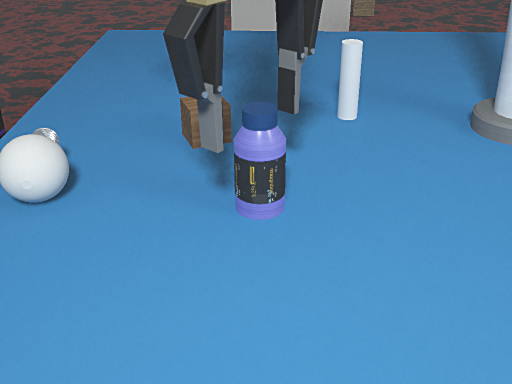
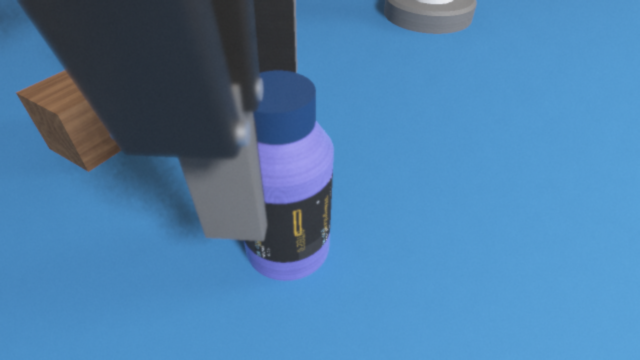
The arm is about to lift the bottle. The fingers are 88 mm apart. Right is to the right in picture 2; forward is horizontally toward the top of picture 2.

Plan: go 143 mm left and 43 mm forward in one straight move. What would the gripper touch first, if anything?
Nothing
